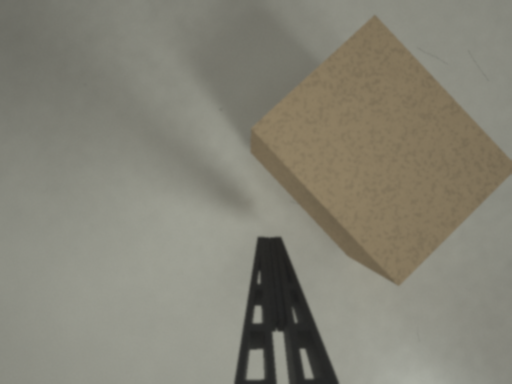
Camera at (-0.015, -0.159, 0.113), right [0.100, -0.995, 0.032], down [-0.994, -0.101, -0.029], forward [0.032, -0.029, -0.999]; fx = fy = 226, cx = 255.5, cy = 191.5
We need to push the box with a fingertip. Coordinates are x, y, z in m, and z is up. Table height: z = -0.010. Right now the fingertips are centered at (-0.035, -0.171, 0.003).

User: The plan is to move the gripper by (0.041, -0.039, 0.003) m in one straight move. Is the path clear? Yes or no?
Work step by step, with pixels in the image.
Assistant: Path of the gripper's tip: (269, 242) to (359, 165)
Height above the table: 0.013 m to 0.017 m
After 0.019 m, a finger hits the box at (311, 210).
Answer: No

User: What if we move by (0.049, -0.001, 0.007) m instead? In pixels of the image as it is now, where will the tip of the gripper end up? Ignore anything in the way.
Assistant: (283, 138)

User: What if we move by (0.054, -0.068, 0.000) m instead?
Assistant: (413, 147)
